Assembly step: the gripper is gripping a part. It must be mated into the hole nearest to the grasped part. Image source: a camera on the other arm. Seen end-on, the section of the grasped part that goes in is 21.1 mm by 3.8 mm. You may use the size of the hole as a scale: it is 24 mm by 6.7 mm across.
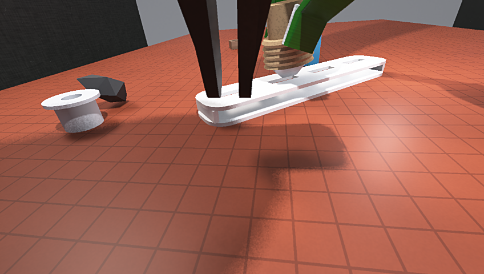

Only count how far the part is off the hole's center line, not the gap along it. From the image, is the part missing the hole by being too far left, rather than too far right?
No
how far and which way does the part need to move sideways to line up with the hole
4.2 mm left
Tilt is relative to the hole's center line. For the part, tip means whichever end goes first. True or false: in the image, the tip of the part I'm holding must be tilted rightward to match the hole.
False
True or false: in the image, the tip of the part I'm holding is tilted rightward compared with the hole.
True
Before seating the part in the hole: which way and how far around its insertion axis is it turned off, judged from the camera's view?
clockwise 16°
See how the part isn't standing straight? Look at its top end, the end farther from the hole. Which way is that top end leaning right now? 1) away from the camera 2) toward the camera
2
